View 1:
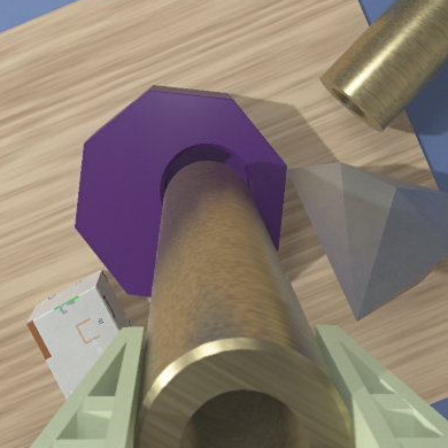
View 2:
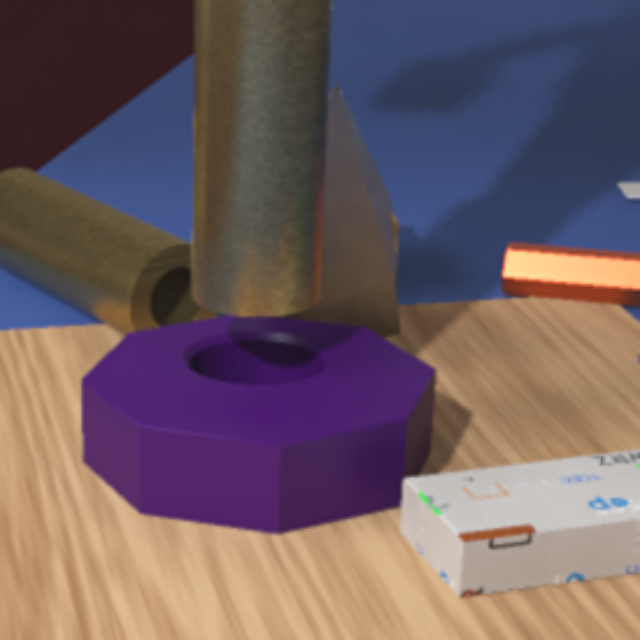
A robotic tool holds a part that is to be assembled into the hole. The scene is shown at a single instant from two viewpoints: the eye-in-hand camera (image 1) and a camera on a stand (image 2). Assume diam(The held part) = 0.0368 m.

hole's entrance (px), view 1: (207, 190)
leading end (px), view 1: (207, 204)
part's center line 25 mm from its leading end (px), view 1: (211, 230)
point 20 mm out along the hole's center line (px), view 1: (209, 206)
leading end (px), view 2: (255, 295)
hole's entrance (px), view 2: (256, 357)
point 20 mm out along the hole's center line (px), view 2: (258, 292)
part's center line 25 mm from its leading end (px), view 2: (258, 210)
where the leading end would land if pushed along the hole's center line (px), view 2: (254, 358)
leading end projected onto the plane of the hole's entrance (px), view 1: (205, 189)
